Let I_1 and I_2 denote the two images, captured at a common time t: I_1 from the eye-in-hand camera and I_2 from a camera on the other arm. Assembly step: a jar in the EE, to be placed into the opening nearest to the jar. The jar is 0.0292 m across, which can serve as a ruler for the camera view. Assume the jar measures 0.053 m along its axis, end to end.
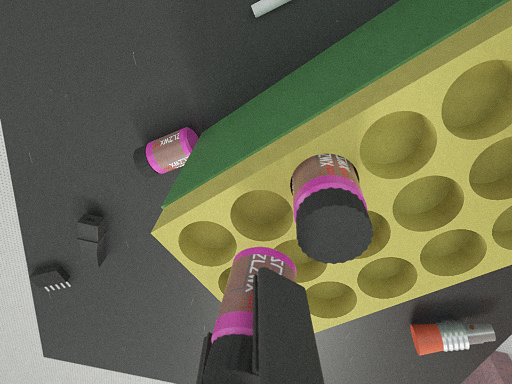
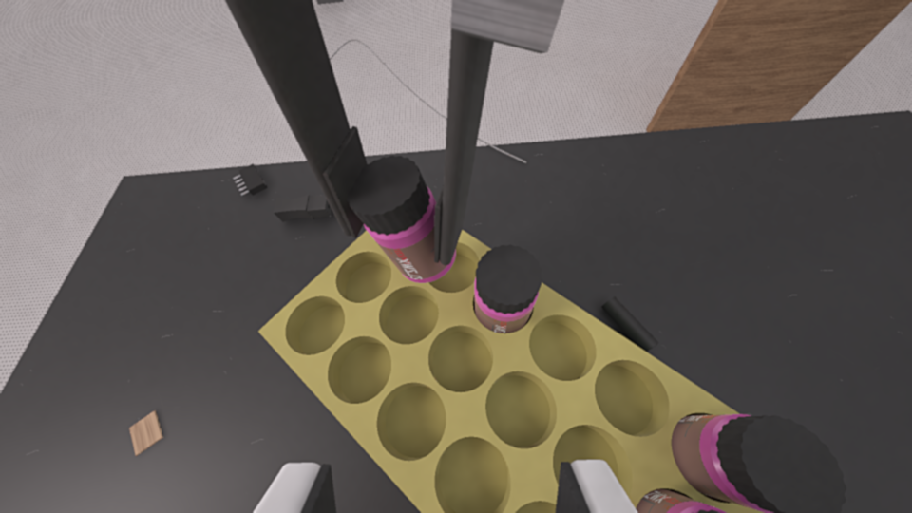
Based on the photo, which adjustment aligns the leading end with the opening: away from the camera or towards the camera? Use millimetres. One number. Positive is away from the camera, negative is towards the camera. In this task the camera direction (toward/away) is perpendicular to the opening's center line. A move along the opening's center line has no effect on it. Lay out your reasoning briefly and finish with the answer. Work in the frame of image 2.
Image 2: leading end at [428, 257], opening at [451, 266]
Image 1: leading end at [265, 265], opening at [261, 216]
Let g be the gap along the axis, d the offset away from image 2's camera, and s the offset to the right in image 2
s ≈ -10.9 mm
In image 2 it looks 6.0 mm out along the axis: 0.44 g + 0.9 d + 0.06 s = 6.0
In image 1 it looks 21.8 mm out along the axis: 0.59 g + 0.03 d - 0.81 s = 21.8
Solving: g = 22.2 mm, d = -3.4 mm
Final answer: 3.4
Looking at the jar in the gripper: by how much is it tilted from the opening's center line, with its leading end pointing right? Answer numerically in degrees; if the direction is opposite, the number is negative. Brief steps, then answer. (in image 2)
Leading end at [428, 257]
50 mm back along its center line: [385, 189]
If it were straight, that would be at [407, 192]
The difference has a component of 21.1 px left
At about 2.83 px/mm, that's 21.1 / 2.83 = 7.5 mm
Its tail end leans asin(7.5 / 50) = 9° that way, so its leading end points right
Final answer: 9
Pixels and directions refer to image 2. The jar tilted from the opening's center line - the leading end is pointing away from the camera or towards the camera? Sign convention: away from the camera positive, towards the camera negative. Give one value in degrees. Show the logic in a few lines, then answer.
Leading end at [428, 257]
50 mm back along its center line: [385, 189]
If it were straight, that would be at [407, 192]
The difference has a component of 10.2 px away from the camera
At about 2.18 px/mm, that's 10.2 / 2.18 = 4.7 mm
Its tail end leans asin(4.7 / 50) = 5° that way, so its leading end points towards the camera
Final answer: -5
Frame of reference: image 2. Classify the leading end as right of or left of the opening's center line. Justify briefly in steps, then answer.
Leading end at [428, 257], opening at [451, 266]
Gap along the axis ≈ 22.2 mm
Pushed straight in, it lands at [433, 276]
Its miss has a component of 19.7 px left
Scale that way ≈ 1.81 px/mm
Offset = 19.7 / 1.81 = 10.9 mm
Final answer: left
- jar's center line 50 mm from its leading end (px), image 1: [243, 379]
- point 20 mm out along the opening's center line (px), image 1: [259, 243]
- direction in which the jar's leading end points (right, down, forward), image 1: [0.17, -0.63, 0.75]
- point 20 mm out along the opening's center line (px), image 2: [448, 248]
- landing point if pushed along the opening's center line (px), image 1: [267, 234]
